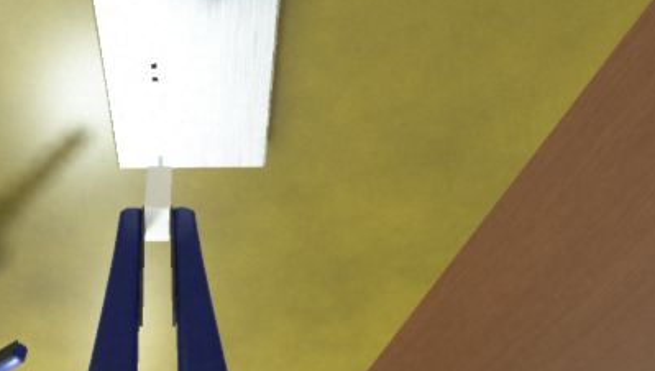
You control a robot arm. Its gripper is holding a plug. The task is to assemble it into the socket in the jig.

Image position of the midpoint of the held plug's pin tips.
(160, 164)

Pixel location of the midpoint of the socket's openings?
(154, 72)

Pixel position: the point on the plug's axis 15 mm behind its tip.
(158, 201)

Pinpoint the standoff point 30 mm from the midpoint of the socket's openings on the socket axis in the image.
(147, 126)

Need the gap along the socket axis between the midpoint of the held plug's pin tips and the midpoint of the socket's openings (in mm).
42

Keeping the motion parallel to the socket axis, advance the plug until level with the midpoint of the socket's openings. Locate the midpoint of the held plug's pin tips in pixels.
(168, 83)

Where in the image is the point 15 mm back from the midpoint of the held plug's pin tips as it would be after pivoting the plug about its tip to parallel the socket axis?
(157, 203)

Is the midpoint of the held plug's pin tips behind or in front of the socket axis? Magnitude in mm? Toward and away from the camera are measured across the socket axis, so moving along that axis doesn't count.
4 mm behind

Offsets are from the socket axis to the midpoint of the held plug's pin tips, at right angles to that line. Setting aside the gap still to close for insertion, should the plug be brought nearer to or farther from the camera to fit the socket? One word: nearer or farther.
nearer

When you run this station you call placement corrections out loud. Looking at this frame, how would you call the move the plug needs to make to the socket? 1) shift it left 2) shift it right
1
